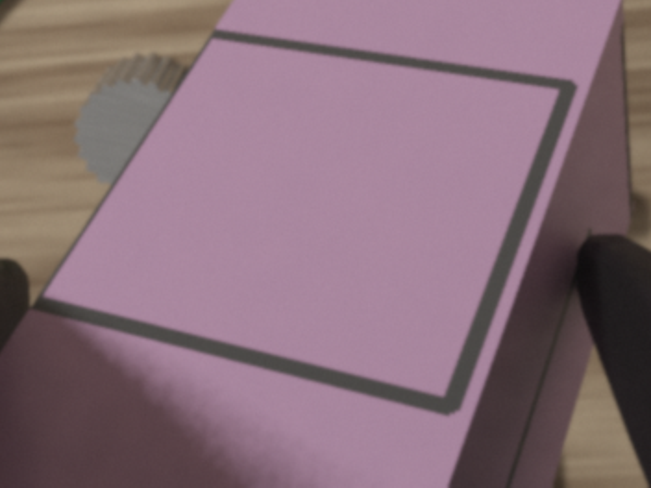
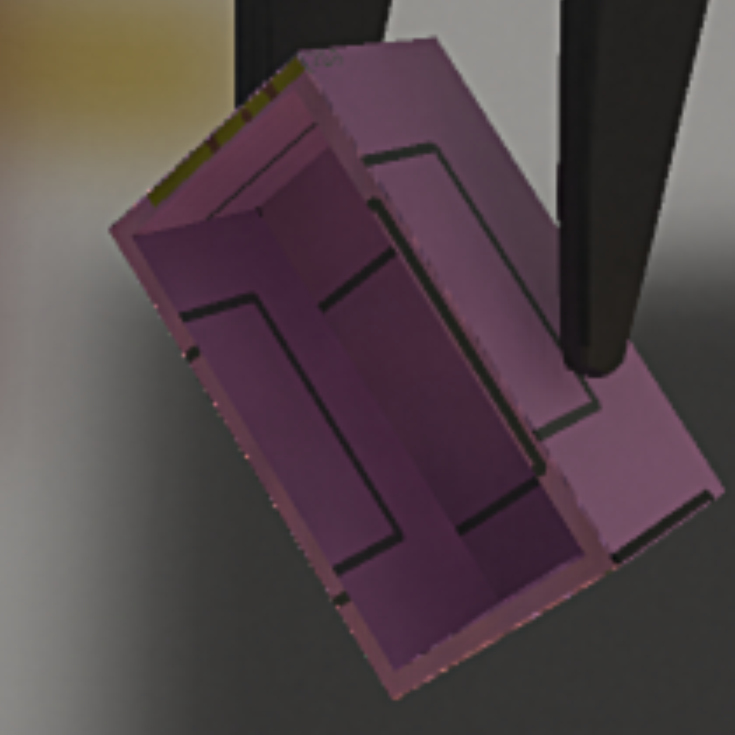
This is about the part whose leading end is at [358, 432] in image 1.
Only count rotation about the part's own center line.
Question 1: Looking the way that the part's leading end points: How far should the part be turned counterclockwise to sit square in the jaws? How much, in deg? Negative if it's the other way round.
25
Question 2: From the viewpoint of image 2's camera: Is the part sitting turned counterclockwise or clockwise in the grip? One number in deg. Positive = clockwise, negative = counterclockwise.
-25
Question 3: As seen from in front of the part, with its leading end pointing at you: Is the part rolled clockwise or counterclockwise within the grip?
counterclockwise
